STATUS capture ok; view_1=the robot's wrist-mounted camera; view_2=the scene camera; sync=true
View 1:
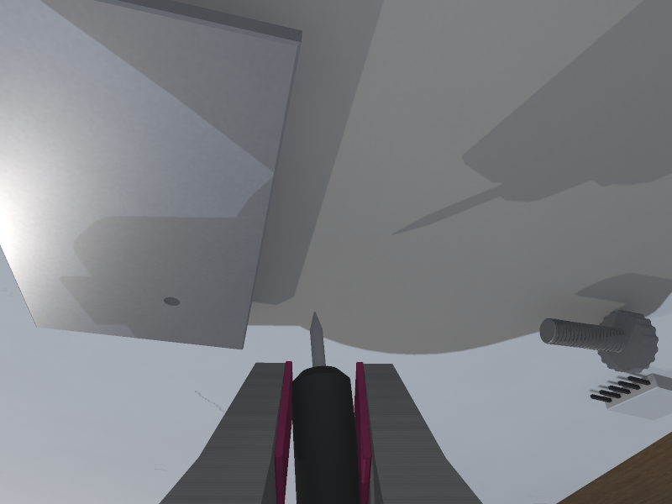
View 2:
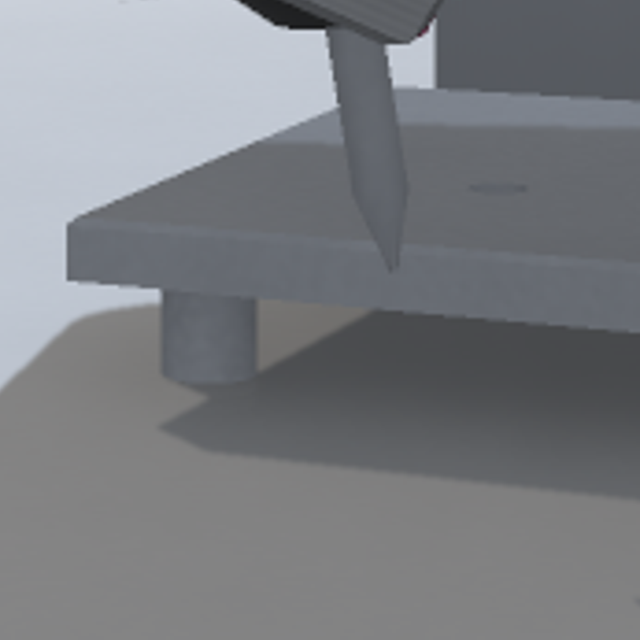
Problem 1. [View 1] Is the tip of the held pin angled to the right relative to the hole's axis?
no
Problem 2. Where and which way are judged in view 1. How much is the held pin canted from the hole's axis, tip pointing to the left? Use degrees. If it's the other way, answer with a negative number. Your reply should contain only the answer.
7.1
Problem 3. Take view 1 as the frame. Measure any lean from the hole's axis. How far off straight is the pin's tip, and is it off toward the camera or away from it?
6.7°, toward the camera
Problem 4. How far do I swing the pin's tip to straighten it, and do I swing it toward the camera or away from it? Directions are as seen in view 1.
6.7°, away from the camera
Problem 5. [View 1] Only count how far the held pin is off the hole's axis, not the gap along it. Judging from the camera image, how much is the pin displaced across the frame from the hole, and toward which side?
28.8 mm toward the right
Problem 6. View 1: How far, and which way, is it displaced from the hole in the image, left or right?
28.8 mm right
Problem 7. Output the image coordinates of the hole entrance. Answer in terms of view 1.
[171, 301]
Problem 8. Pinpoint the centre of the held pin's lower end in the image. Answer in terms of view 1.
[314, 312]
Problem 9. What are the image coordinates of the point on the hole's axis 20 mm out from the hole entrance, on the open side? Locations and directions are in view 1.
[147, 395]
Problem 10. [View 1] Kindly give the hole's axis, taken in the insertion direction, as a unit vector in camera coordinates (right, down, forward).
[0.00, -0.77, 0.64]
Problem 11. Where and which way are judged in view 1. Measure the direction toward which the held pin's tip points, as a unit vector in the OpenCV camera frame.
[-0.10, -0.85, 0.52]
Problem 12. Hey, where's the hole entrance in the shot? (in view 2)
[498, 188]
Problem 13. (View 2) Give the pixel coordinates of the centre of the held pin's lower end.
[393, 271]
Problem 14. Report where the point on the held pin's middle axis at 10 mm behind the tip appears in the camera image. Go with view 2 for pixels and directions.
[359, 62]
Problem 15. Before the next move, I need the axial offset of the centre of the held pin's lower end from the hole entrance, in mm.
1.5 mm
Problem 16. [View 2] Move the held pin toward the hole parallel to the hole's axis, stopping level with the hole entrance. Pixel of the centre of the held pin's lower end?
[393, 303]
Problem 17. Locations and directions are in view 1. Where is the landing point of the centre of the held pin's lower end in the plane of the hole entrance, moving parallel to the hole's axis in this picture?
[314, 305]
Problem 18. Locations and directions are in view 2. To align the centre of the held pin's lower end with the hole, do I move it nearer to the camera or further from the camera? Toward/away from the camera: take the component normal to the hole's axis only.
further
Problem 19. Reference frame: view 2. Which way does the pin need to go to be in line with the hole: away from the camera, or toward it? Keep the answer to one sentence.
It needs to go away from the camera.
